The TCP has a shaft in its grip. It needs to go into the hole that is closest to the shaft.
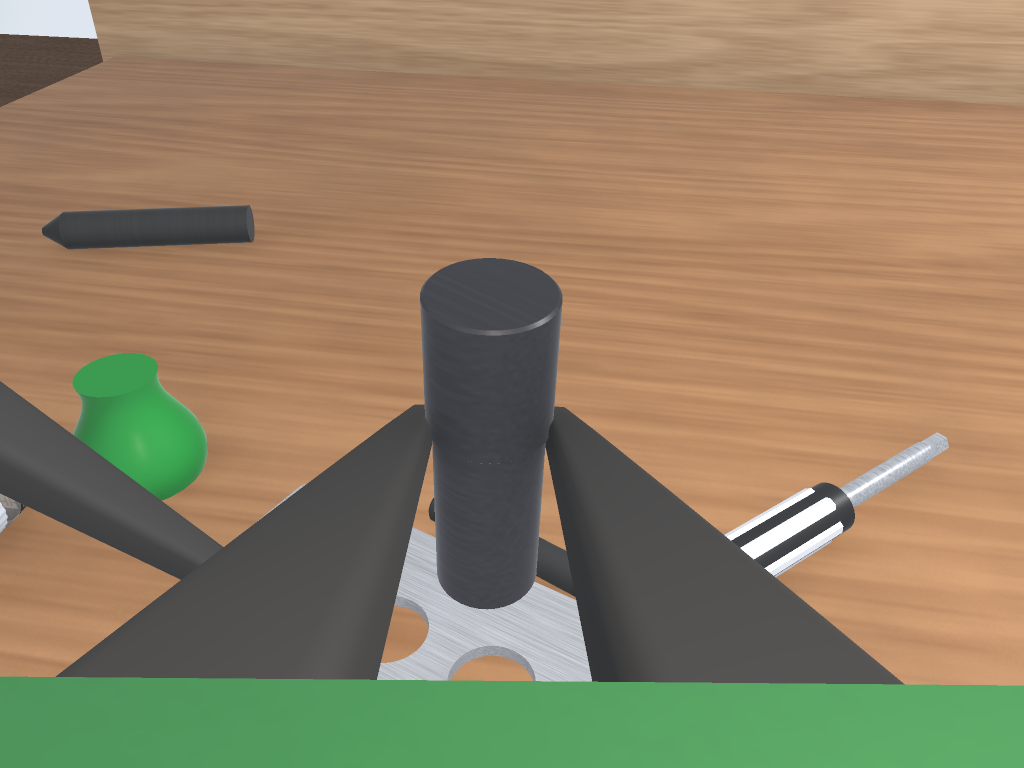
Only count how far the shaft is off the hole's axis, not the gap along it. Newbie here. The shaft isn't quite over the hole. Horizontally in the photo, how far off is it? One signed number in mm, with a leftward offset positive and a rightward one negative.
+0.7 mm
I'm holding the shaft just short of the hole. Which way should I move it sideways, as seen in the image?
Right.
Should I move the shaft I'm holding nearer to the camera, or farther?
I should move it farther.
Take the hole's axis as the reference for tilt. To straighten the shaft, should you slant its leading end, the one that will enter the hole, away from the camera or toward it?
toward
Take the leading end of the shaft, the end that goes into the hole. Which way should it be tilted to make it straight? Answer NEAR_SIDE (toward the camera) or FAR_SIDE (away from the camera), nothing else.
NEAR_SIDE
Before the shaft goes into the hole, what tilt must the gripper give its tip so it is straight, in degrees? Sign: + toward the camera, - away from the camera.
+4°
